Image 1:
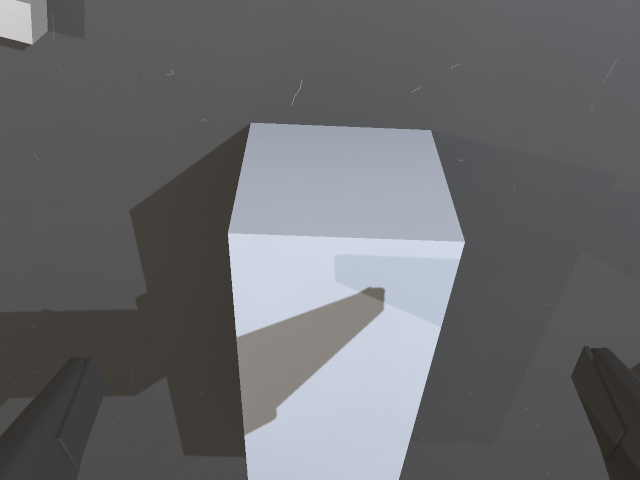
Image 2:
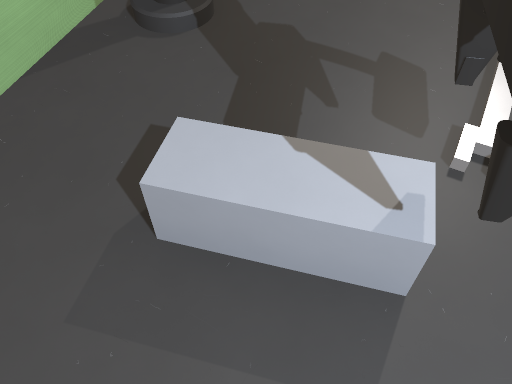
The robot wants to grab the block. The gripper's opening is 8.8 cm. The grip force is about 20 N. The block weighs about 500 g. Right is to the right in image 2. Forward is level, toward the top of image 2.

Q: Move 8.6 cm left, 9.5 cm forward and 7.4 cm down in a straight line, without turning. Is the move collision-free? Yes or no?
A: No
